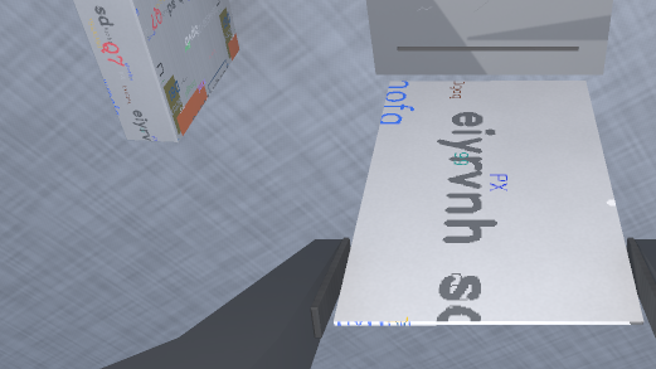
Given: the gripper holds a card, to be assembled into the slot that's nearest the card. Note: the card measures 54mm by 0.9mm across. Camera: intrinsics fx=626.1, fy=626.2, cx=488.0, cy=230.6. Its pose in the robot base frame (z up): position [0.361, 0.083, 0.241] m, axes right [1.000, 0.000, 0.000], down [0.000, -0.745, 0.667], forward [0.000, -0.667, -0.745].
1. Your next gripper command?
It's lined up and straight, so guide it straight in.

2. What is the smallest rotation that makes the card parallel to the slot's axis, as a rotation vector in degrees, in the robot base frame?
[0, 0, 0]

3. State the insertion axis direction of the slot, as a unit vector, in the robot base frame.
[0.00, 0.00, -1.00]

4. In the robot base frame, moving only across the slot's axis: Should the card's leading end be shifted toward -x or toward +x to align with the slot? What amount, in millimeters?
0.0 mm

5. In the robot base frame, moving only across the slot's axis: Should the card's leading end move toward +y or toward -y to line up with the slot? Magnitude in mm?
+y, 0.2 mm

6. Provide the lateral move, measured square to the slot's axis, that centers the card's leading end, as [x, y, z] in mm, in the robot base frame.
[0.0, 0.2, 0.0]

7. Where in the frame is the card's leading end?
(488, 82)

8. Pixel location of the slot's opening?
(488, 48)

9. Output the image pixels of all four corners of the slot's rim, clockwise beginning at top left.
(400, 46), (575, 46), (575, 50), (400, 50)

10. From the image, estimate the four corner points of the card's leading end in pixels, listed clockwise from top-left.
(395, 80), (580, 80), (580, 83), (395, 83)

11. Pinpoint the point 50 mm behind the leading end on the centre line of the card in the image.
(488, 195)

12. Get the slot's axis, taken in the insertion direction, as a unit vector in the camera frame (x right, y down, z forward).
[0.00, -0.67, 0.74]

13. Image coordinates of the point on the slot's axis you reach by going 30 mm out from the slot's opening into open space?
(488, 99)

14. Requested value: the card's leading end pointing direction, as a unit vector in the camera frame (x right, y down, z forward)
[0.00, -0.67, 0.74]

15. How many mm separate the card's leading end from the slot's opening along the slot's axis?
20.1 mm

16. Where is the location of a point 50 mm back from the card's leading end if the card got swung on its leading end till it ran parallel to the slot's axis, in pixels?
(487, 195)

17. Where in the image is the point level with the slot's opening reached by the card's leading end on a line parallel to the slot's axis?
(488, 49)
